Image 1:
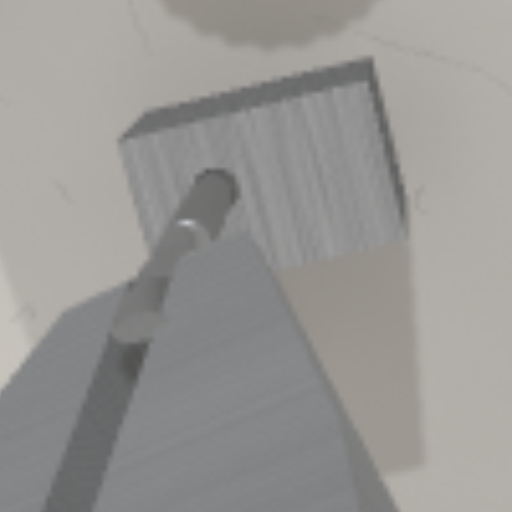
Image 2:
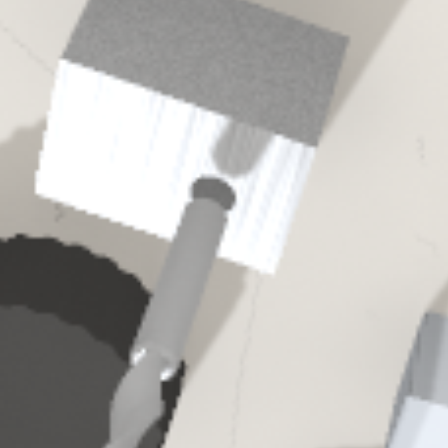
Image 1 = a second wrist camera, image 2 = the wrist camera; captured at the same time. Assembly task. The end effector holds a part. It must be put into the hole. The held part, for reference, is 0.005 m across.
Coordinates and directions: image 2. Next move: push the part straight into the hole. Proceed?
Yes. It's lined up and straight, so slide it straight in.
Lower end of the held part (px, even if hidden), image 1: (212, 196)
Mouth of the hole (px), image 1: (215, 190)
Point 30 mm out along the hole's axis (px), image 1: (183, 249)
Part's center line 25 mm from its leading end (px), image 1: (185, 244)
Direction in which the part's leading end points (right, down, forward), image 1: [0.01, -0.29, 0.96]
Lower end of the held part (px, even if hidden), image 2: (206, 213)
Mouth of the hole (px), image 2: (212, 195)
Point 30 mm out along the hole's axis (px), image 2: (150, 373)
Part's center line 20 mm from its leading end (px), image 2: (164, 331)
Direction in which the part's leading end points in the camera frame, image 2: [0.17, -0.74, 0.65]
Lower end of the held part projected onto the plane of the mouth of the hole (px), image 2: (212, 195)
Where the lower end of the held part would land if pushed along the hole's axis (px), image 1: (215, 190)
